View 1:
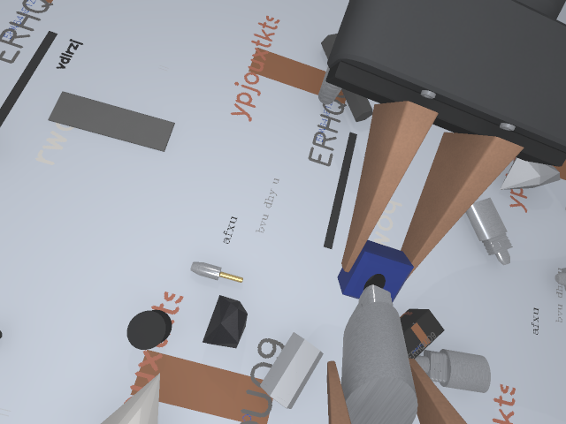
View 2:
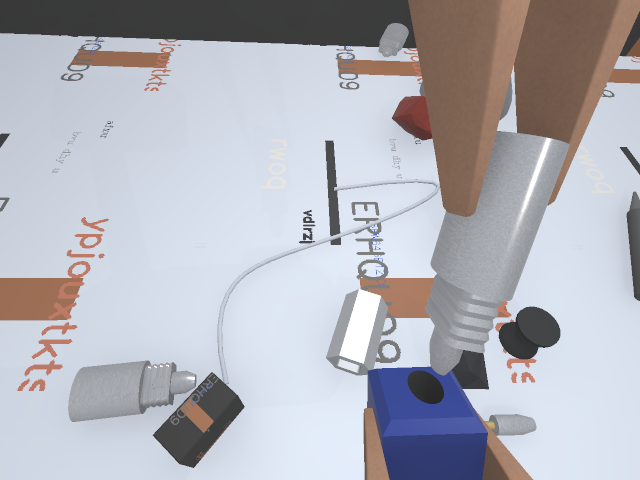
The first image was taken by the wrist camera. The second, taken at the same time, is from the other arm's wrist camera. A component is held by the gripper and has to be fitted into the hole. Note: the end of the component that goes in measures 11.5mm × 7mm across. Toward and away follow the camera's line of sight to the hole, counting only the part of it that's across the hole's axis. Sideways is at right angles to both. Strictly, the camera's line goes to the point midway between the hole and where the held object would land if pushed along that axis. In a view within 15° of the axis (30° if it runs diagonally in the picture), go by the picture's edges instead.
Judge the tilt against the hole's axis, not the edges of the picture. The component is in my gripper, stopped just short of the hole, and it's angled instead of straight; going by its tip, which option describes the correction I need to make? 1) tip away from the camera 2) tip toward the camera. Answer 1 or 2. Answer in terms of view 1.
2
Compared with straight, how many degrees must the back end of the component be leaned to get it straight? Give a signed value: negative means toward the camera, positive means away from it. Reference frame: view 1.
+9.0°
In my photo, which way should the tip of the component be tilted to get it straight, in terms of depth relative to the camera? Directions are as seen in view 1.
Toward the camera
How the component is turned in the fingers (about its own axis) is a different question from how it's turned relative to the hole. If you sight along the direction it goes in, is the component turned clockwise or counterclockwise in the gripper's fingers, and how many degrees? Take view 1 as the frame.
Clockwise, 23.0 degrees
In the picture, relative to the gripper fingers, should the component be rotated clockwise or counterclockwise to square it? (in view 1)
It should be rotated counterclockwise.
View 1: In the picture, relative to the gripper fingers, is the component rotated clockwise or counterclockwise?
It's rotated clockwise.
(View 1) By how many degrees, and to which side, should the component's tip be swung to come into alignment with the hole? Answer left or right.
9.7 degrees, left
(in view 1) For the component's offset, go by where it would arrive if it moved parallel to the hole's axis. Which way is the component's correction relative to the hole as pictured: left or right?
Right
